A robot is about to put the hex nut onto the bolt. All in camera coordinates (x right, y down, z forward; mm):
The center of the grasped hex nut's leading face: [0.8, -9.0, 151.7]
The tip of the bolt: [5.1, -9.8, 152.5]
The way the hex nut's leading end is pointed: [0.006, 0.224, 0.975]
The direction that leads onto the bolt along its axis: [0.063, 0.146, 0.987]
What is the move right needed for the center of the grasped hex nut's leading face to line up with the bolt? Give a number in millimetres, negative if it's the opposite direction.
4.2

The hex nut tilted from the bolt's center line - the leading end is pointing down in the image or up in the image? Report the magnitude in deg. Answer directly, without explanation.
Down, 5°

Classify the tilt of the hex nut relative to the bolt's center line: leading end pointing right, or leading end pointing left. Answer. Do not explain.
Left

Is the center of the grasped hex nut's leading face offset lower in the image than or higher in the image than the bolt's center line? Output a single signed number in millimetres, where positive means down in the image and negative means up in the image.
1.0
